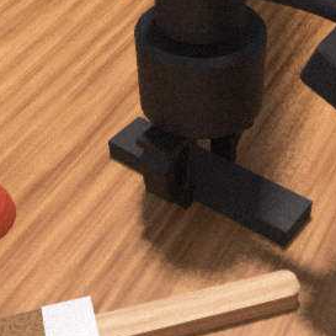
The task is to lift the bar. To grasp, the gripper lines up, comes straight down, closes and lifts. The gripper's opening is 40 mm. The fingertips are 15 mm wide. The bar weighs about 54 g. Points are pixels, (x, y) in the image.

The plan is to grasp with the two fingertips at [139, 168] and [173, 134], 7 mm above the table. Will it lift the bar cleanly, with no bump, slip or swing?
Yes.
